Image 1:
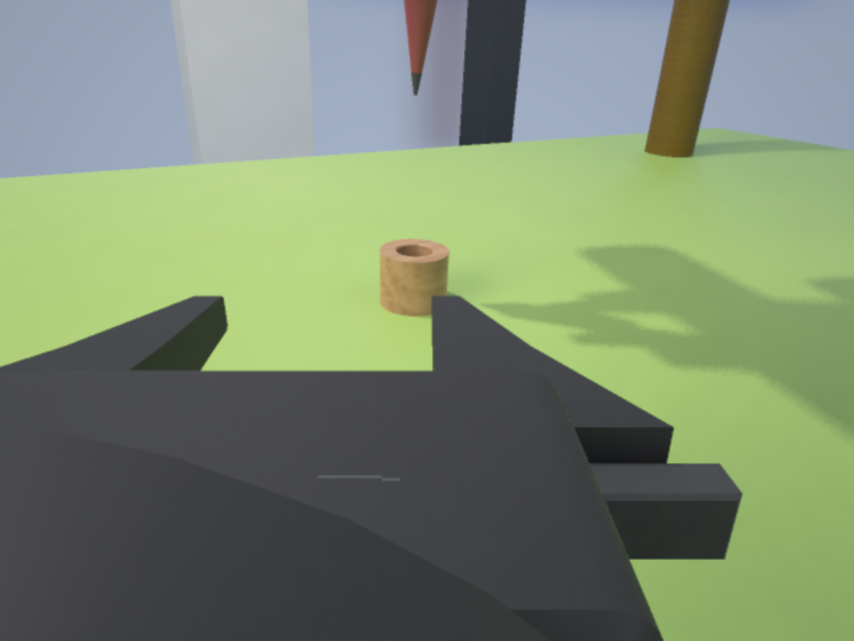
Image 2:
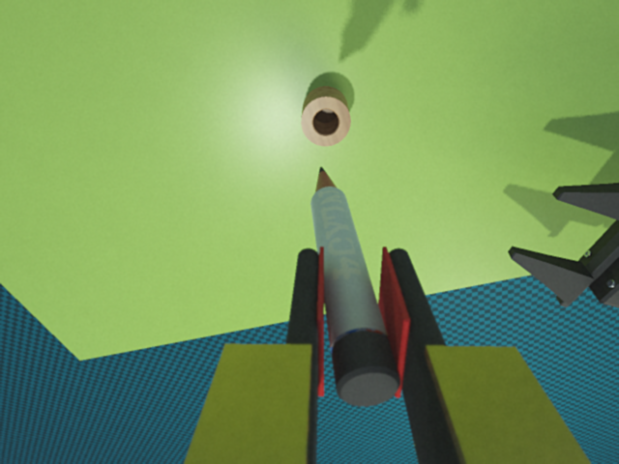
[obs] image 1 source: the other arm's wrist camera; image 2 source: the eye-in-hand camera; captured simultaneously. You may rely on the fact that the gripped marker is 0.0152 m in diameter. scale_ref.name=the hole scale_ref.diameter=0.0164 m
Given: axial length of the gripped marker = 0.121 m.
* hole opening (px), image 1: (414, 250)
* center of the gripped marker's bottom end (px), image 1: (415, 95)
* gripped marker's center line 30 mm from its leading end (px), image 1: (419, 11)
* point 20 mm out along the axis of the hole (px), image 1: (415, 206)
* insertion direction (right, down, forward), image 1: [-0.04, 0.89, 0.45]
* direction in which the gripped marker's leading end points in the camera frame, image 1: [-0.07, 0.85, 0.52]
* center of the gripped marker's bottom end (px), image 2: (321, 168)
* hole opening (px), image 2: (325, 122)
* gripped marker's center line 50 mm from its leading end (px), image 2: (333, 223)
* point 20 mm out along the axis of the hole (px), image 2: (326, 134)
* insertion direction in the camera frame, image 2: [0.01, -0.59, 0.81]
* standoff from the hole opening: 64.8 mm
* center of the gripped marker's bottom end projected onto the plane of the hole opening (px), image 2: (320, 123)
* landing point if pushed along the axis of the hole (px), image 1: (411, 247)

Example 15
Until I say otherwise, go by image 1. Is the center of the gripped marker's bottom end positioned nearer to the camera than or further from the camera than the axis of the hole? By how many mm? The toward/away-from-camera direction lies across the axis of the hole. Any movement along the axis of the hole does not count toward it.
further, 3.2 mm

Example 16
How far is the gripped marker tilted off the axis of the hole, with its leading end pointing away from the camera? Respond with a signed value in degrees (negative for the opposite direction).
+5

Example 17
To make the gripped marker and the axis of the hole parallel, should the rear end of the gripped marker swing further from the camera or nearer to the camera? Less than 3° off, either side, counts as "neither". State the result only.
further
